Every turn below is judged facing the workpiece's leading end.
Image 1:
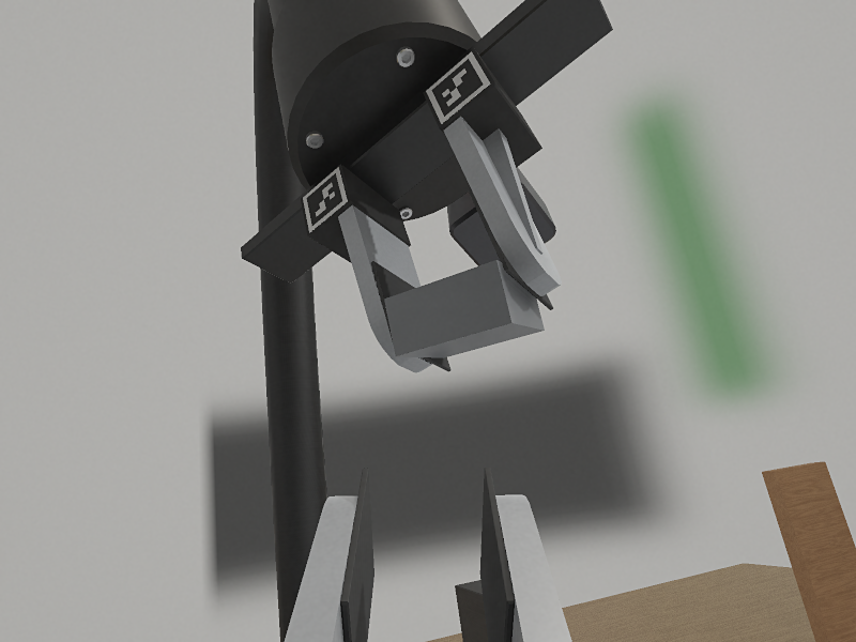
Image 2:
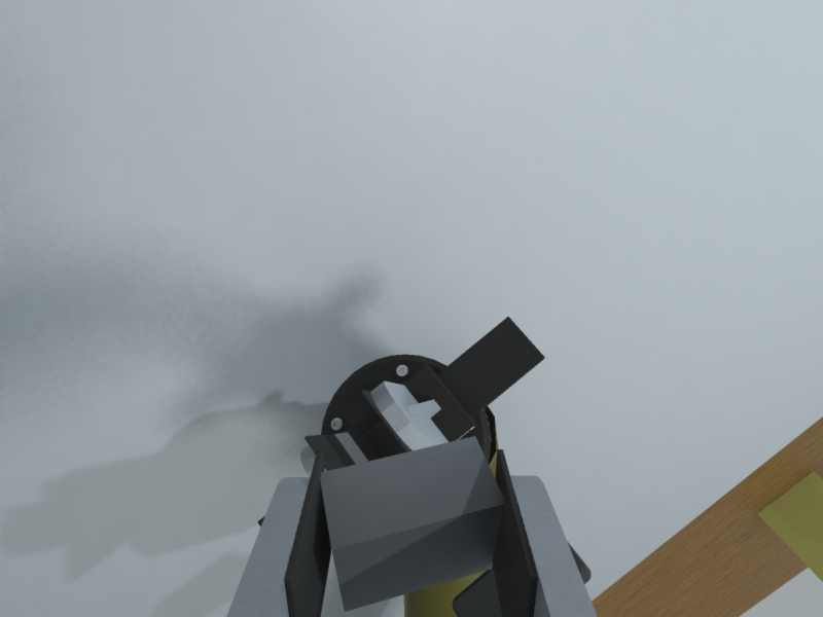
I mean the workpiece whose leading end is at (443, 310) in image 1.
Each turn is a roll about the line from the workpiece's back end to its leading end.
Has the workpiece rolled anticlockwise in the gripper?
no

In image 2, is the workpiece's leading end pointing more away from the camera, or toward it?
away
